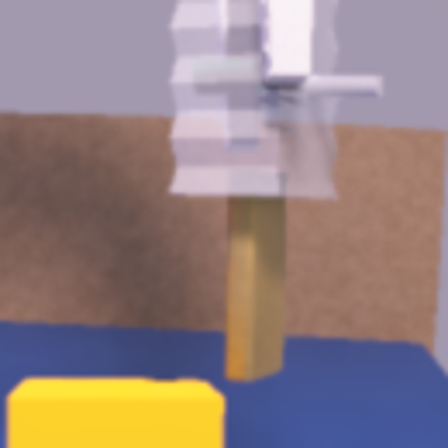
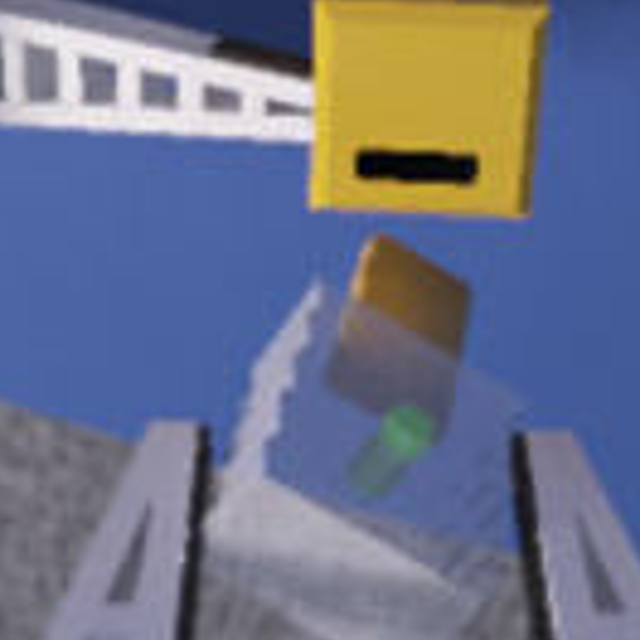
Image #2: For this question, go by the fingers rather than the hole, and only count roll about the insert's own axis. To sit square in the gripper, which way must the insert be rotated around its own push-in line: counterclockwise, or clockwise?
It must be rotated counterclockwise, by 29 degrees.
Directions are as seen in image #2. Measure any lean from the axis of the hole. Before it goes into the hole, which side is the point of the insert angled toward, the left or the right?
It's angled toward the right.
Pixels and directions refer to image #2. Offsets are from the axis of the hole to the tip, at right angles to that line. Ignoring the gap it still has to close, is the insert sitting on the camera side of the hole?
No
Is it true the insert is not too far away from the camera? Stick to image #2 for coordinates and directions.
No
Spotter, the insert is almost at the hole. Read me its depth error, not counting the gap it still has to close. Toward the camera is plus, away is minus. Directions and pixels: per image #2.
-11.8 mm
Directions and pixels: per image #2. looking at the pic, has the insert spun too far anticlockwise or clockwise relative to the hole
clockwise
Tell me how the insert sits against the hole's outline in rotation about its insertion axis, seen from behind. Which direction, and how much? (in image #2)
Clockwise, 29 degrees
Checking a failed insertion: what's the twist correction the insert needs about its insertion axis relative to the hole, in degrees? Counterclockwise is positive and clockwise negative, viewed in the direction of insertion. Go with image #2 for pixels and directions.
29°
